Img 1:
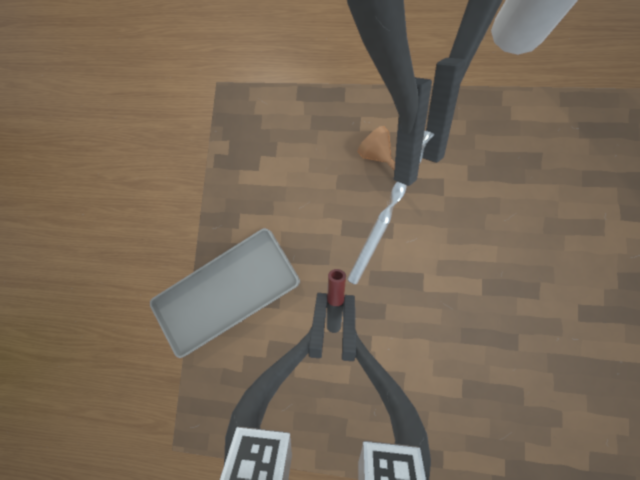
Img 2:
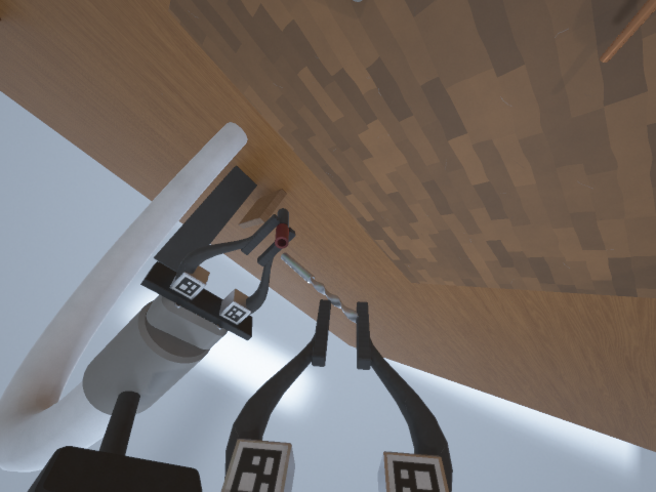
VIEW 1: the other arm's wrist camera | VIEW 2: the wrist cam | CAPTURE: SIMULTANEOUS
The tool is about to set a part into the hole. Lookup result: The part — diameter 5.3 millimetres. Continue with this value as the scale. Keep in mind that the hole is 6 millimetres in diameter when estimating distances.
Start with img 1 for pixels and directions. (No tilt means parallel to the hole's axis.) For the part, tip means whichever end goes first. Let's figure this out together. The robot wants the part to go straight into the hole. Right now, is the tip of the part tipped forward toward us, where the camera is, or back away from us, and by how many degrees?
Forward toward us, 25 degrees.
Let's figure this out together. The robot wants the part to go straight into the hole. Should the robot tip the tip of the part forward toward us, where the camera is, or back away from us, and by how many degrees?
Back away from us, 25 degrees.
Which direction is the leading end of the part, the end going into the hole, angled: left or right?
left
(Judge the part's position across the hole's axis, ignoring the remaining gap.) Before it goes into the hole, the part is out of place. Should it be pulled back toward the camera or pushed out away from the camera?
Pushed out
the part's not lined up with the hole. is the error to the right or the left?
to the right
